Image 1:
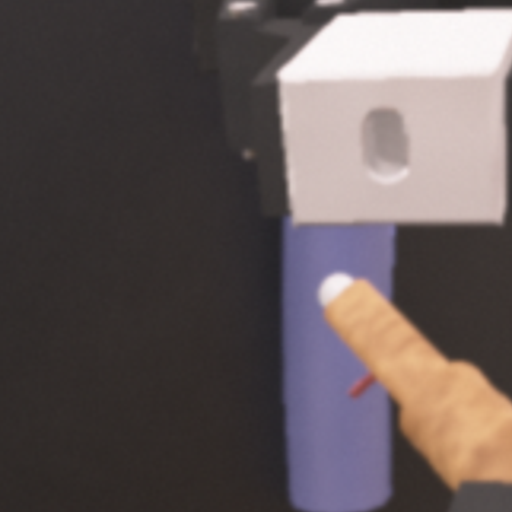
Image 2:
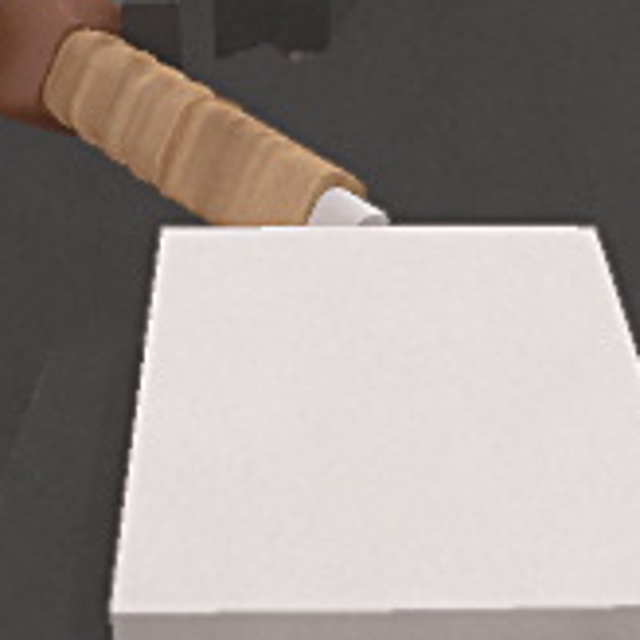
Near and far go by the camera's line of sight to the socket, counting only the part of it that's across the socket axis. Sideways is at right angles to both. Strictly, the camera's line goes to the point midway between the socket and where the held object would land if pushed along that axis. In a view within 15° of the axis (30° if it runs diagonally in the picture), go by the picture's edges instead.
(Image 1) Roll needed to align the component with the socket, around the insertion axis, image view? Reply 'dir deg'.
cw 30
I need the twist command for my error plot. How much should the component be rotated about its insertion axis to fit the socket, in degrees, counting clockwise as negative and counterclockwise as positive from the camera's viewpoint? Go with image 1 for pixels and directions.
-30°
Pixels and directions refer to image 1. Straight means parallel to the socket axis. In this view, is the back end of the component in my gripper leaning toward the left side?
No
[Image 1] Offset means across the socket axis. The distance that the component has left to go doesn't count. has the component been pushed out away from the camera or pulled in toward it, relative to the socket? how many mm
pushed out away from the camera, 7.8 mm
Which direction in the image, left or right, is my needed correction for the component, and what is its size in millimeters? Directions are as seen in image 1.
Left, 4.6 mm
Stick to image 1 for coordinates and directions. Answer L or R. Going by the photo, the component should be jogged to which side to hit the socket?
L
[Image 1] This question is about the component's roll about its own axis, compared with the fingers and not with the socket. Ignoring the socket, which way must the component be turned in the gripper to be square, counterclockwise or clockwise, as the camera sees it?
It must be turned clockwise in the gripper.
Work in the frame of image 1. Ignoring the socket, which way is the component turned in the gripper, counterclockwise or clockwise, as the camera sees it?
It's turned counterclockwise in the gripper.
